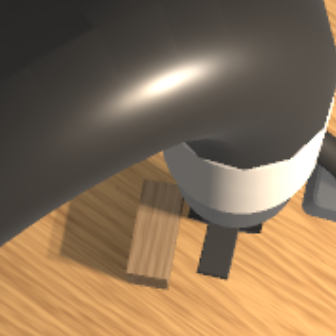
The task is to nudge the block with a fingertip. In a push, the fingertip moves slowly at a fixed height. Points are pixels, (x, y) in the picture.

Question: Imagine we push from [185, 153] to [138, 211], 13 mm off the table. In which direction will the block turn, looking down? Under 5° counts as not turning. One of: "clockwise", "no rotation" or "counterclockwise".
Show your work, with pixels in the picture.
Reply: In the picture, it goes mostly down.
The center of mass is at [155, 234].
The push's line passes left of the center of mass.
Pushing down, left of the center of mass, turns it counterclockwise.
Answer: counterclockwise
